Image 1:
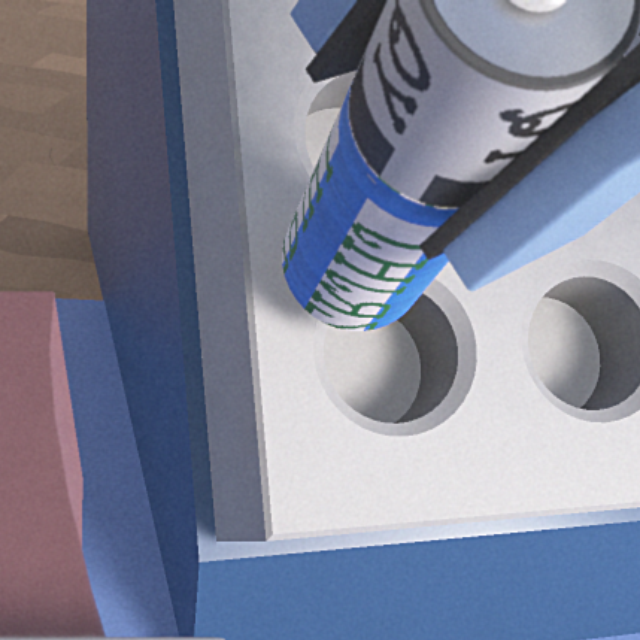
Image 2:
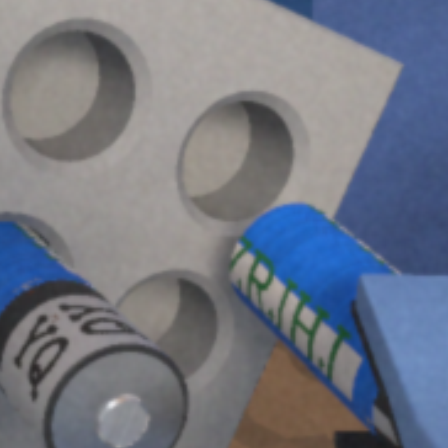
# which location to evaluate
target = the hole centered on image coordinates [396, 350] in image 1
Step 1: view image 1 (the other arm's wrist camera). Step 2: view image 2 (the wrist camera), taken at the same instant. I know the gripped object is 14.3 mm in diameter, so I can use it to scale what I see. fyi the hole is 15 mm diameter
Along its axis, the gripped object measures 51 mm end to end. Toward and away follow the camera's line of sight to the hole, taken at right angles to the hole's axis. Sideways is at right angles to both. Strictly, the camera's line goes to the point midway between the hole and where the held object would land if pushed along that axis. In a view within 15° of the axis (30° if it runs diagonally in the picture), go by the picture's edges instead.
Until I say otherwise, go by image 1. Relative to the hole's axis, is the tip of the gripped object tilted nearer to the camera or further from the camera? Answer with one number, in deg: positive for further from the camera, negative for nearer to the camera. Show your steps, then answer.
Tip at x=353, y=262
30 mm back along its center line: x=437, y=126
If it were straight, that would be at x=468, y=172
The difference has a component of 1.2 px nearer to the camera
At about 12.17 px/mm, that's 1.2 / 12.17 = 0.1 mm
Its tail end leans asin(0.1 / 30) = 0° that way
Final answer: 0

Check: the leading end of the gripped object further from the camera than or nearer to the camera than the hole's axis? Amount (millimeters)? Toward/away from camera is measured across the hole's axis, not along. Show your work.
Image 1: tip at x=353, y=262, hole at x=396, y=350
Image 2: tip at x=282, y=256, hole at x=244, y=165
Let g be the gap along the axis, d the offset away from image 1's camera, and s the offset downward in image 1
s ≈ -9.9 mm
In image 1 it looks -0.2 mm out along the axis: 0.35 g + 0.93 d + 0.1 s = -0.2
In image 2 it looks 9.2 mm out along the axis: 0.51 g - 0.72 d - 0.47 s = 9.2
Solving: g = 6.6 mm, d = -1.6 mm
Final answer: nearer, 1.6 mm

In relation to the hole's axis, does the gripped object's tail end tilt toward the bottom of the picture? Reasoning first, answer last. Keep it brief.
Tip at x=353, y=262
30 mm back along its center line: x=437, y=126
If it were straight, that would be at x=468, y=172
The difference has a component of 55.4 px toward the top of the picture
At about 13.52 px/mm, that's 55.4 / 13.52 = 4.1 mm
Its tail end leans asin(4.1 / 30) = 8° that way, so its tip points toward the bottom of the picture
Final answer: no
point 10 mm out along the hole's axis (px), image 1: x=429, y=334
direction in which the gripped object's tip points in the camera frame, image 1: [-0.18, 0.20, 0.96]
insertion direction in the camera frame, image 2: [-0.35, -0.35, 0.87]
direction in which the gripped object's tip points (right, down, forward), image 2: [-0.36, -0.47, 0.81]
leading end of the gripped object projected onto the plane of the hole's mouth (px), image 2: x=257, y=240
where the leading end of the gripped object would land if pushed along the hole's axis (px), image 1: x=334, y=276

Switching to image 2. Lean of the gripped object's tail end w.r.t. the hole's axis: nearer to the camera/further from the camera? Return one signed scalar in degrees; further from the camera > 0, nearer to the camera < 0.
5

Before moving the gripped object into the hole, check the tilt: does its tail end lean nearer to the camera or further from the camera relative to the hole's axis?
further

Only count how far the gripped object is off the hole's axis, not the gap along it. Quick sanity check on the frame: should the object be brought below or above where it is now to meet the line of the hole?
Above

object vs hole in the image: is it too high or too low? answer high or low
low
